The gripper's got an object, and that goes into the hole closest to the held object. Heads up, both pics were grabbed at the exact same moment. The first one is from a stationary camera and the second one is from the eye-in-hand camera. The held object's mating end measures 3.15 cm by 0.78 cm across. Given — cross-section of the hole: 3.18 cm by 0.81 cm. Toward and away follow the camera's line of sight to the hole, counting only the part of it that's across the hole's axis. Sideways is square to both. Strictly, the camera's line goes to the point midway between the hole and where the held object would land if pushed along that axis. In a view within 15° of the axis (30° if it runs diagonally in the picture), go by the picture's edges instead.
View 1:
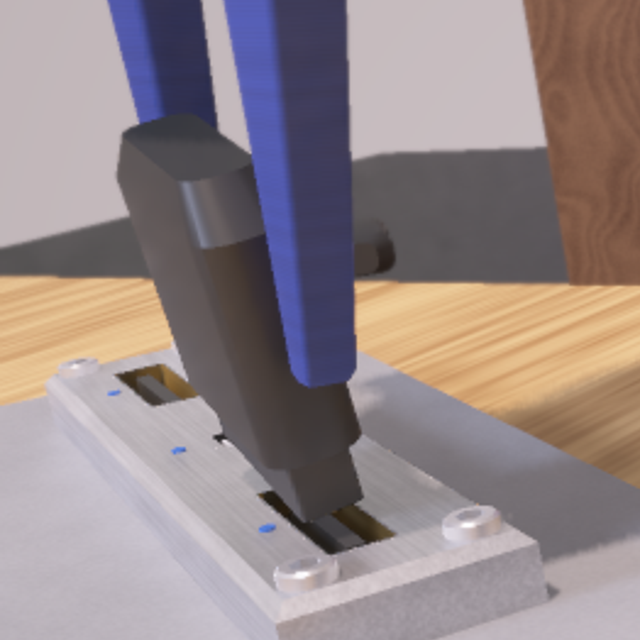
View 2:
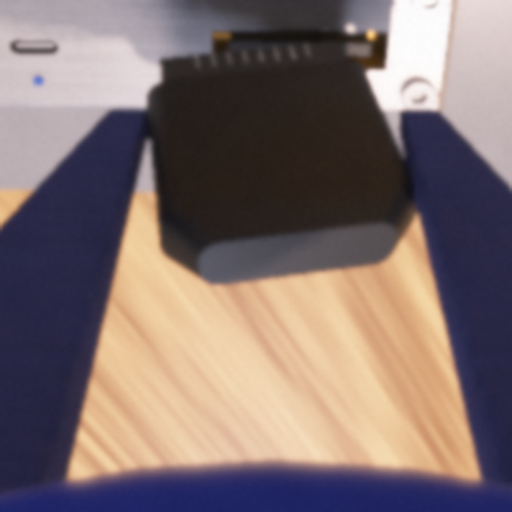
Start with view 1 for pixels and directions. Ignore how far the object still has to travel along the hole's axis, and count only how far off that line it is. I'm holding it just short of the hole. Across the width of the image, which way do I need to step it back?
To the right.
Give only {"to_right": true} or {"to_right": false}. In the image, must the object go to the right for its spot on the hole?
{"to_right": true}
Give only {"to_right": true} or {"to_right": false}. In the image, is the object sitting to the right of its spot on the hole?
{"to_right": false}
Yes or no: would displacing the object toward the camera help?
Yes
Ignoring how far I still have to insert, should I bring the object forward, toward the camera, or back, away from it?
I should bring it forward.
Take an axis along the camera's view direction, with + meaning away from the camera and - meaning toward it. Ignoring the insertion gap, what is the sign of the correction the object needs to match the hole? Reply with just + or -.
-
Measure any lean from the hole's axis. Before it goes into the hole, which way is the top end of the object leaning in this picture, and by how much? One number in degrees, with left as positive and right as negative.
4.7°
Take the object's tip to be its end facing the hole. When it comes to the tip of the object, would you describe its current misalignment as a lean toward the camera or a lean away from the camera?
Away
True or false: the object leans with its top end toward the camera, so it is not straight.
True
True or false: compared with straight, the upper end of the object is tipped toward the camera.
True
